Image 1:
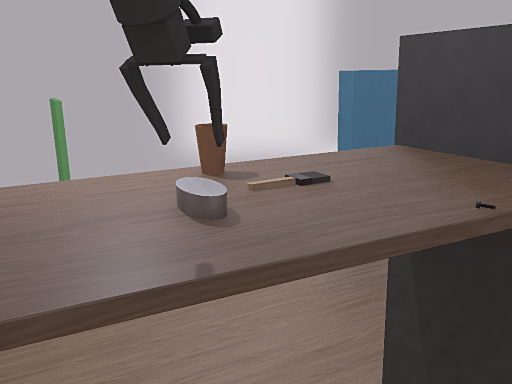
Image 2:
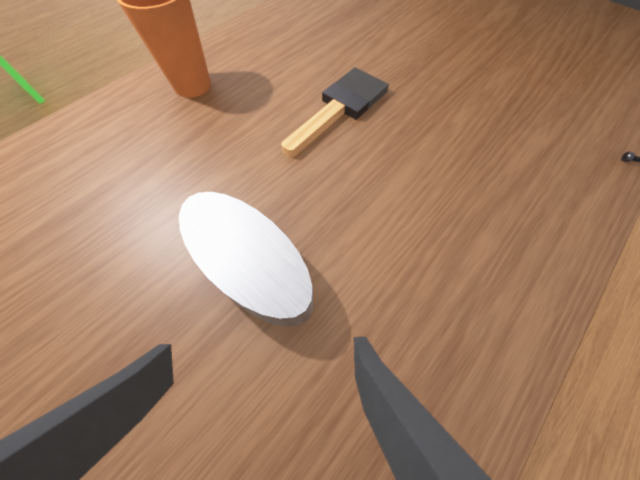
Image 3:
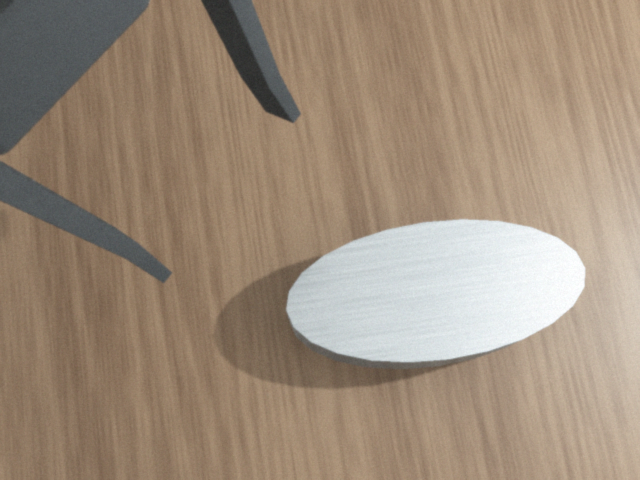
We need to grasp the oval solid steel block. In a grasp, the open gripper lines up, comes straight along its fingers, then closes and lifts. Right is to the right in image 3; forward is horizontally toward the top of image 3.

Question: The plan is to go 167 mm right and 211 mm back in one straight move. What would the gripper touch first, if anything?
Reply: Nothing
